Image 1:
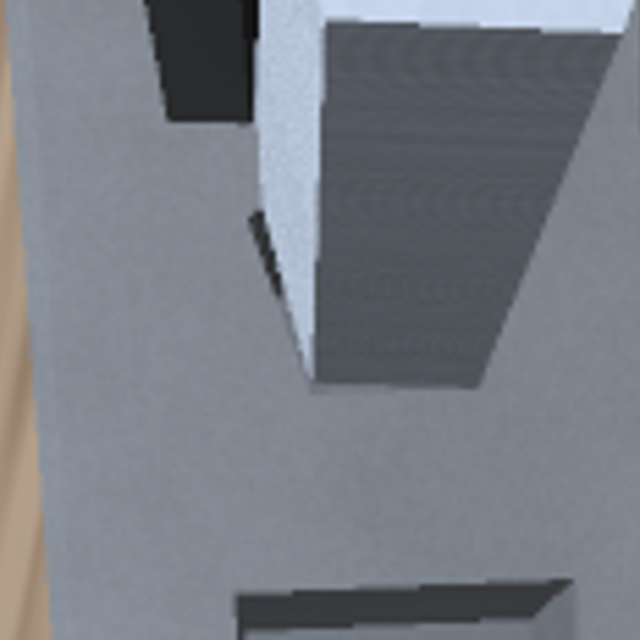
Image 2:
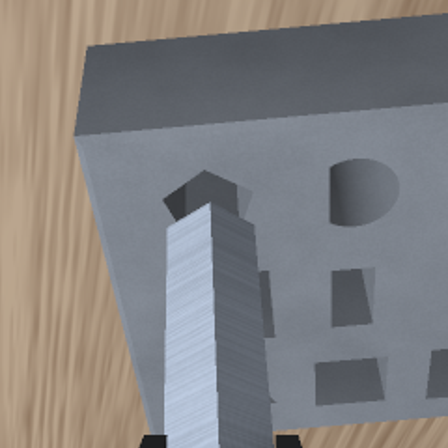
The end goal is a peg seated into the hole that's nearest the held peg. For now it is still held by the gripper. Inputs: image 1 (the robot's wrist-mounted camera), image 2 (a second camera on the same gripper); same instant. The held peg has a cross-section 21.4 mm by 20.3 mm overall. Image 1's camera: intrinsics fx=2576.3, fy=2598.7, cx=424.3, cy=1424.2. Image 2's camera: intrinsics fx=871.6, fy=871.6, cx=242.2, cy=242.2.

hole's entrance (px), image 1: (390, 262)
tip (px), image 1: (397, 261)
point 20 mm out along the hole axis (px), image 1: (400, 203)
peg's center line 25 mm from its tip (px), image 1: (411, 182)
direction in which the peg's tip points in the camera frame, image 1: [-0.05, -0.22, 0.97]
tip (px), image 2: (211, 236)
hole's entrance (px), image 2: (209, 206)
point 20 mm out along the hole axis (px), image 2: (211, 262)
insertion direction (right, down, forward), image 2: [-0.05, -0.69, 0.72]
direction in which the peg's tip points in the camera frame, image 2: [-0.05, -0.69, 0.72]
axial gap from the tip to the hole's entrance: 9.2 mm
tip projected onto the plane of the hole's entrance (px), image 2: (210, 211)
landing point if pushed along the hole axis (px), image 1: (393, 285)
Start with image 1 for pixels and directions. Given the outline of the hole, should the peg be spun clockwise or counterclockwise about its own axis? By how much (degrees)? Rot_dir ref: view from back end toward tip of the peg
counterclockwise, 4°
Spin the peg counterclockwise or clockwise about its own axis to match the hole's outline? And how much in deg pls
counterclockwise, 4°
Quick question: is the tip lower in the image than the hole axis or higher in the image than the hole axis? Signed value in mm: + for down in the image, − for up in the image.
1.8
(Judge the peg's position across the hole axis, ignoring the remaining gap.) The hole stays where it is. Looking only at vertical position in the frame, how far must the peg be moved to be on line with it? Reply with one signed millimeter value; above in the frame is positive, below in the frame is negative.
+1.8 mm
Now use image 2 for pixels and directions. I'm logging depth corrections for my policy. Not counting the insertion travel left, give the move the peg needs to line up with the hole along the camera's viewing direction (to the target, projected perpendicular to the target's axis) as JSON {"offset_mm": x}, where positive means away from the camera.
{"offset_mm": -1.8}
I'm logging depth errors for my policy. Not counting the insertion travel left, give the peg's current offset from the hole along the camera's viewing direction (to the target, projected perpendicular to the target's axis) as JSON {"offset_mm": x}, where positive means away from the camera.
{"offset_mm": 1.8}
